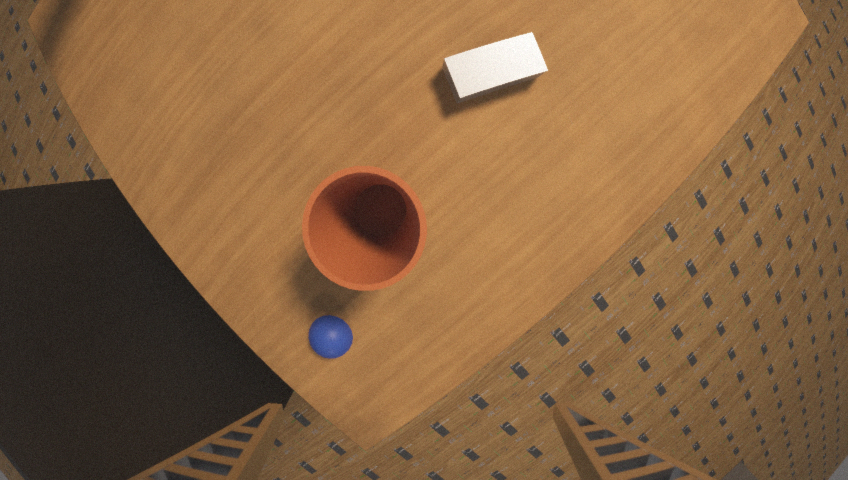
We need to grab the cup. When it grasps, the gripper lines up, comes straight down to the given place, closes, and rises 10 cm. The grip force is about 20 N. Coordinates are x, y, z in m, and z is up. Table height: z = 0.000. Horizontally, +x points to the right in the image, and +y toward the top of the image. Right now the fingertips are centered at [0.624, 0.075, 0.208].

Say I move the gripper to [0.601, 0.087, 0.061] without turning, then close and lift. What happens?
It slips out as the fingers close.

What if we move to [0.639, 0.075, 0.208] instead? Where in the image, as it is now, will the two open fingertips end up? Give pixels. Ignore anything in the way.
[332, 415] and [598, 404]

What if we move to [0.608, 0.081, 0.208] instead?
[232, 388] and [505, 396]

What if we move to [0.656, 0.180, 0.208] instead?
[384, 30] and [674, 60]

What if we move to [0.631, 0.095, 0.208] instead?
[296, 353] and [586, 349]

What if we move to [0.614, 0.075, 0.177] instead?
[284, 362] and [503, 364]

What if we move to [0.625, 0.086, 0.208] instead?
[280, 379] and [562, 377]
